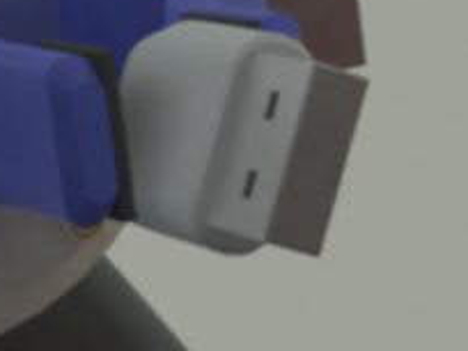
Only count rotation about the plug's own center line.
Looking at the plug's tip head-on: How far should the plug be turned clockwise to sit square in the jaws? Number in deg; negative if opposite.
-26
